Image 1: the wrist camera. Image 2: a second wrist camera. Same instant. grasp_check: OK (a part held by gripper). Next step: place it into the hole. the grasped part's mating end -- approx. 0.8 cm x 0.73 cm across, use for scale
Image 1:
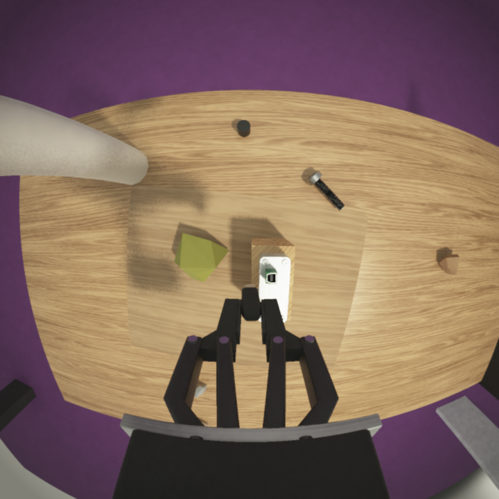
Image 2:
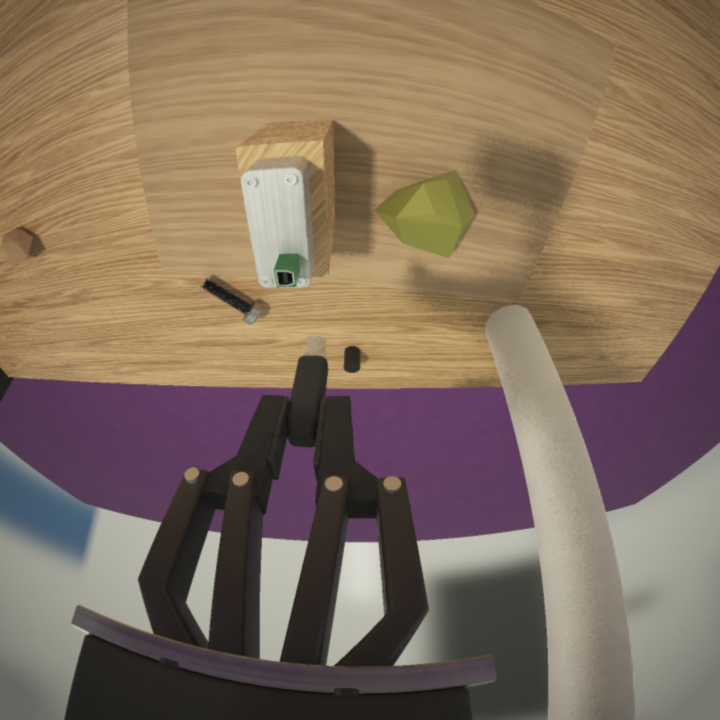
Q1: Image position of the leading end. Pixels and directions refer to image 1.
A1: (249, 289)

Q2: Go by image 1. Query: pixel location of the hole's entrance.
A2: (271, 278)

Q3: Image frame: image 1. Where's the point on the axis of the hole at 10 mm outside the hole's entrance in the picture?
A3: (272, 281)

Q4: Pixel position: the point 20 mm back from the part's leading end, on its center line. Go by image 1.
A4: (250, 298)

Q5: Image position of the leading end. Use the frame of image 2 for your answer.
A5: (317, 342)

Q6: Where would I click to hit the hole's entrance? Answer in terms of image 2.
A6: (285, 278)

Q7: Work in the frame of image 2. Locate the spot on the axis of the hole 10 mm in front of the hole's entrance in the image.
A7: (281, 290)

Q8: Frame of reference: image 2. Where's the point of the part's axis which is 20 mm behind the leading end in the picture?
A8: (311, 380)

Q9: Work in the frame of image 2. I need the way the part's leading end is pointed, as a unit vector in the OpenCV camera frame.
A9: [0.04, -0.75, 0.66]

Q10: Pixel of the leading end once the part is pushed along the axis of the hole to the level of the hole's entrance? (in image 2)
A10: (325, 282)

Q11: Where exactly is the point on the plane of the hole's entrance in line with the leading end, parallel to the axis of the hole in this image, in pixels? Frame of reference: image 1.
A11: (249, 274)

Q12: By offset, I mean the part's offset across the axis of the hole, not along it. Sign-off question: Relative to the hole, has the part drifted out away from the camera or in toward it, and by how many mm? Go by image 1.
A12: In toward the camera, 6.3 mm

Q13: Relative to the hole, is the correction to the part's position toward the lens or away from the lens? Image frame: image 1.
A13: Away from the lens

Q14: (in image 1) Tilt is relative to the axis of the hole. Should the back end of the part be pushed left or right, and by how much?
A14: Left, 2°

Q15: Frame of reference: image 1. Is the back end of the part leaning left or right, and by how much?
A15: Right, 2°

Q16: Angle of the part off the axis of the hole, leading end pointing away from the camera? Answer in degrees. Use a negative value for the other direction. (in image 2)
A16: -1
